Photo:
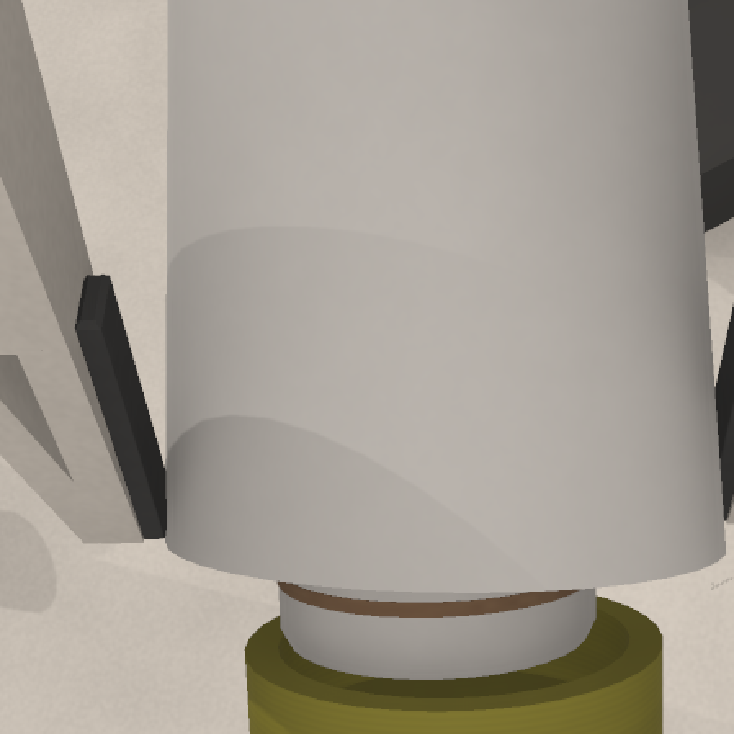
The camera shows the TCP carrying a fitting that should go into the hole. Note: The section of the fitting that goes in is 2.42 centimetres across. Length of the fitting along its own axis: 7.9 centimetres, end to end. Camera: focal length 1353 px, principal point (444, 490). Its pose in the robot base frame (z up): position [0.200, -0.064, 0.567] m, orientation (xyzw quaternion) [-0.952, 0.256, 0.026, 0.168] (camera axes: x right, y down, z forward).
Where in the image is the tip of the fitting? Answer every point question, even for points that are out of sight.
(438, 629)
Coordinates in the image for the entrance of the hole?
(453, 637)
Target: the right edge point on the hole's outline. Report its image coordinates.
(627, 631)
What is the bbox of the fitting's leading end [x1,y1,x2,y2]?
[289, 589, 587, 679]
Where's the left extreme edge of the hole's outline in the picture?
(279, 642)
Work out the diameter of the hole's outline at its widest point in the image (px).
351 px
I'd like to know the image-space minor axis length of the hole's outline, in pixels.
108 px
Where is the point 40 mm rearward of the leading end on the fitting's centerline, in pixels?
(421, 91)
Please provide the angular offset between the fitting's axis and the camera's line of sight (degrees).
72.6°
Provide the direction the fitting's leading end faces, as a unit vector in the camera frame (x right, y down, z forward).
[0.03, 0.98, 0.20]
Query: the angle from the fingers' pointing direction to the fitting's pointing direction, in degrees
41.1°
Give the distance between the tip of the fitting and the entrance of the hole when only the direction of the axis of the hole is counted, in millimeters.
0.2 mm
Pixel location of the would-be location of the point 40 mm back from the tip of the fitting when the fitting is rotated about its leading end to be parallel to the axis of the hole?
(421, 91)
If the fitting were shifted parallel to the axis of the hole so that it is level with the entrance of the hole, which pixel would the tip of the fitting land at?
(438, 631)
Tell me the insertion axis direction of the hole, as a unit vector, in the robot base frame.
[-0.45, -0.74, -0.49]
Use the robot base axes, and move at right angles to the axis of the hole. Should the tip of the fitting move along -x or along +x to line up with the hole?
+x
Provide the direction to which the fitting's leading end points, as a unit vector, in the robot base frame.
[-0.45, -0.74, -0.49]
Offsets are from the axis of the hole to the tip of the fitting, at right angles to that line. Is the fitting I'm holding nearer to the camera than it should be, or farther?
It's farther than it should be.
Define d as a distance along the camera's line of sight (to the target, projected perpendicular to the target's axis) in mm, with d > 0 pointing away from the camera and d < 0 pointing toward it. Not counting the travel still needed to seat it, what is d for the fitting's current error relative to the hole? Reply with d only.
1.5
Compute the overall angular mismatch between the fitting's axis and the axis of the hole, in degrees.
0.0°
